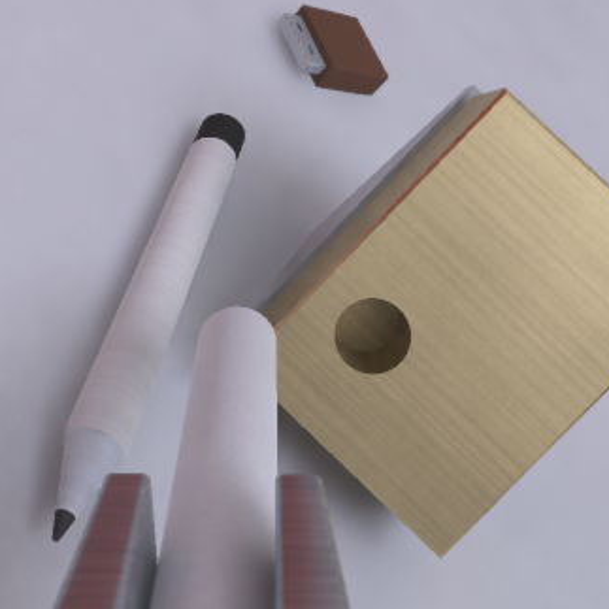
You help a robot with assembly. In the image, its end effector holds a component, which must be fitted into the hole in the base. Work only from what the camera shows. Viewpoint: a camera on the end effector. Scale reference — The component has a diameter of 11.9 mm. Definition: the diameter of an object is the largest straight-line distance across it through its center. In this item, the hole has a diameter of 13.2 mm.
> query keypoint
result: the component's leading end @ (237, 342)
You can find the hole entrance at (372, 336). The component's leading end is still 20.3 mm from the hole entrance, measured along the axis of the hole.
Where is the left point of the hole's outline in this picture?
(334, 335)
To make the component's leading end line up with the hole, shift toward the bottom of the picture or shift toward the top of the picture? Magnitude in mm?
down, 3 mm
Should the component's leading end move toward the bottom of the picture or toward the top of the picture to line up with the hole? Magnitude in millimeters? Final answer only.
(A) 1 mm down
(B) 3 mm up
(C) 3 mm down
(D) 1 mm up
C
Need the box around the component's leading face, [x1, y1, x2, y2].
[198, 307, 276, 378]
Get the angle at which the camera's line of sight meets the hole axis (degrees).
12°
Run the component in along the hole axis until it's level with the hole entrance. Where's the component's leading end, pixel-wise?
(243, 319)
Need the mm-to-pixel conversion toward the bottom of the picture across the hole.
5.8
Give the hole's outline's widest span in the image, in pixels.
77 px
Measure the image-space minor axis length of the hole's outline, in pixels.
75 px
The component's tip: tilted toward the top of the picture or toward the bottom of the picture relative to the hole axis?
up
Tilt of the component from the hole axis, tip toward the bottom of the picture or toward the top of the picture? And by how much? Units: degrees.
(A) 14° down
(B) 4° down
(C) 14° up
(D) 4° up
C
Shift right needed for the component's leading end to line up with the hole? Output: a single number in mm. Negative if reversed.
22
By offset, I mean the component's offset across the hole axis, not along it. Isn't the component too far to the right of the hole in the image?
No
